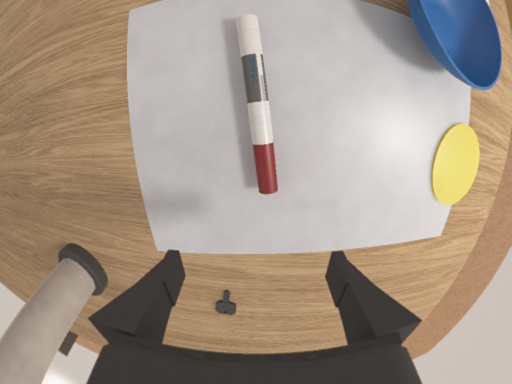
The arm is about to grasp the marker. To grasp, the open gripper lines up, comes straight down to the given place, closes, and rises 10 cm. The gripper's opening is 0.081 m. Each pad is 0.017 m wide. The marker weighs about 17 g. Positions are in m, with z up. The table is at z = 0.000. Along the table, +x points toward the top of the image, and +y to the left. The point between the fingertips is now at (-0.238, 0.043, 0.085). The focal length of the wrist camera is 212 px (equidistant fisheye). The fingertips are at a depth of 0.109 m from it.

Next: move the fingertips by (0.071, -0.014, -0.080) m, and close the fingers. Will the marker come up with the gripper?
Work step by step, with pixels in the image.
Open fingertips: (221, 118) and (324, 121)
Their height above the table: 0.005 m
Way in: clear.
The fingers overlap it by 0.011 m from their tips.
Width at the pads: 0.018 m
Once gripped, the pads press on it head-on.
Weight: about 17 g
Center of mass: (258, 104), 0.011 m horizontally from the middle of where it's gripped
The pads can hold that.
Answer: Yes.

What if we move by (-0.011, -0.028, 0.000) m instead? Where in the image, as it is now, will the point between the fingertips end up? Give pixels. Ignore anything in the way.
(303, 279)

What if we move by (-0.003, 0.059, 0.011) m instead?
(148, 277)
